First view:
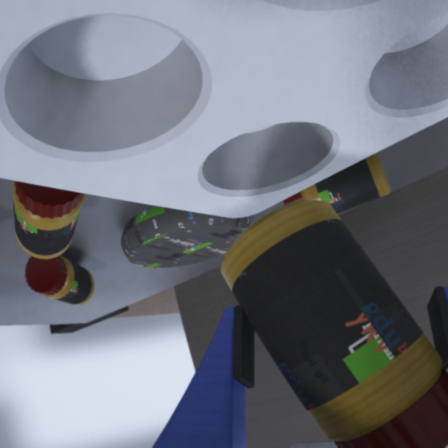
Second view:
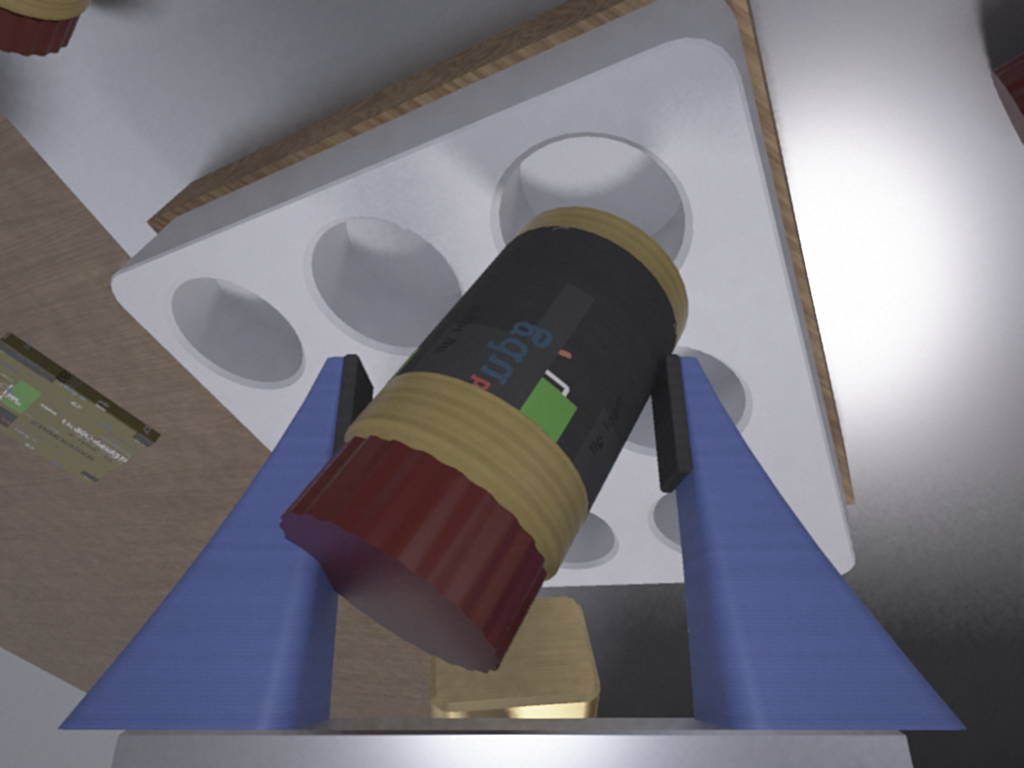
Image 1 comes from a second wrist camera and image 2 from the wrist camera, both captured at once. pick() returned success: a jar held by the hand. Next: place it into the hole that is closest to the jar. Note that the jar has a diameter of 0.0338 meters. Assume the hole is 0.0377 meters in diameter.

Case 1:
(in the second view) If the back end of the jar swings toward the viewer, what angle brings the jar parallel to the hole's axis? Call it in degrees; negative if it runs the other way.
6.0
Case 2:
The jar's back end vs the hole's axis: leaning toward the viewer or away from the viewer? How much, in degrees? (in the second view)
Away, 6.0°
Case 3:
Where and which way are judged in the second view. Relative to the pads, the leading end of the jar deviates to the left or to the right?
Right
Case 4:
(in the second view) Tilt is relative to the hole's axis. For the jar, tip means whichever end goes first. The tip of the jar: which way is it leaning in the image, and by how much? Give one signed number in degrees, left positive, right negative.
-15.8°
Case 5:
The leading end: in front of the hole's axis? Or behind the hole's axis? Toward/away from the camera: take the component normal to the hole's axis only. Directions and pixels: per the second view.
In front
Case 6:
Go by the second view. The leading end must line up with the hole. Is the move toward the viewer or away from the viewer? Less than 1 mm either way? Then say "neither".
Away
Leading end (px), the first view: [274, 236]
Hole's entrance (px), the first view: [270, 164]
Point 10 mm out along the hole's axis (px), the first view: [279, 197]
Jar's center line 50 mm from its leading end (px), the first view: [383, 397]
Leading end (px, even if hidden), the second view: [599, 285]
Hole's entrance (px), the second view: [588, 231]
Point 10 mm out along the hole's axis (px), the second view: [581, 259]
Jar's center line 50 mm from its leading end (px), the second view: [449, 504]
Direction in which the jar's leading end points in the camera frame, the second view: [0.48, -0.68, 0.56]
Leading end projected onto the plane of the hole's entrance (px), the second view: [611, 226]
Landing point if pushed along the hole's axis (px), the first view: [256, 171]
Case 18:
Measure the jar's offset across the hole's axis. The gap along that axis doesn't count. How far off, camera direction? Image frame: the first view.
2.0 mm too far from the camera.
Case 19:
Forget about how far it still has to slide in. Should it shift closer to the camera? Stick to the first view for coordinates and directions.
Yes
